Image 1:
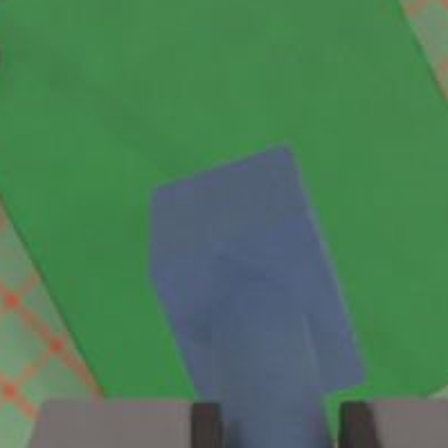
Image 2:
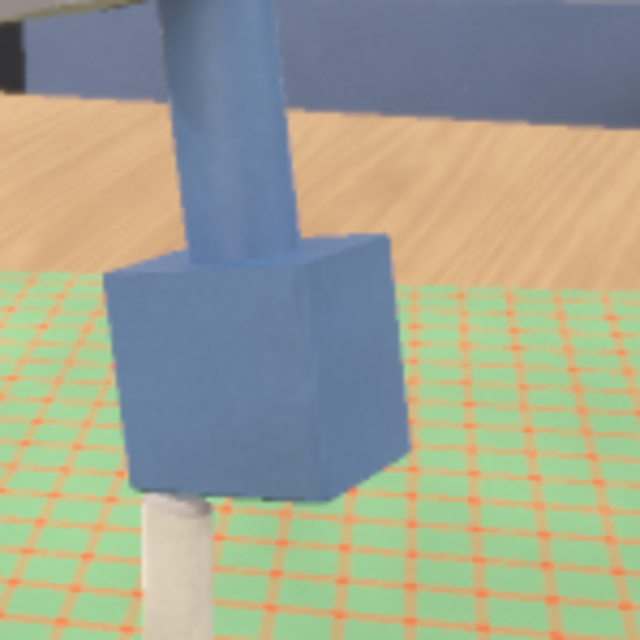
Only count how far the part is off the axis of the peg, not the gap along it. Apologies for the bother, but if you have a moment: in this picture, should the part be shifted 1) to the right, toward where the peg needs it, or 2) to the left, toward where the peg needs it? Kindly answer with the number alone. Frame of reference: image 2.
2
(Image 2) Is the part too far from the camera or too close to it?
Too close to the camera, by 2.8 mm.
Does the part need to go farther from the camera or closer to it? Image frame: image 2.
Farther from the camera, by 2.8 mm.
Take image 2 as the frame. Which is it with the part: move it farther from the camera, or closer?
Move it farther from the camera, 2.8 mm.
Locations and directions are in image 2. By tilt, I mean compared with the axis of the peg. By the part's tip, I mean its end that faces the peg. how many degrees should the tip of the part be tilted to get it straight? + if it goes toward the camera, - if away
-12°
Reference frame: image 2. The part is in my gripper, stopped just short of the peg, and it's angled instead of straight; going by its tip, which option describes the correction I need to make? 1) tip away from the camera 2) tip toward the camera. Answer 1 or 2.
1
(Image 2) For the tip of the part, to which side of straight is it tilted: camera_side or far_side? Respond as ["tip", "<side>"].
["tip", "camera_side"]
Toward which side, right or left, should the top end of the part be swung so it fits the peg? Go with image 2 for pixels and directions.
right
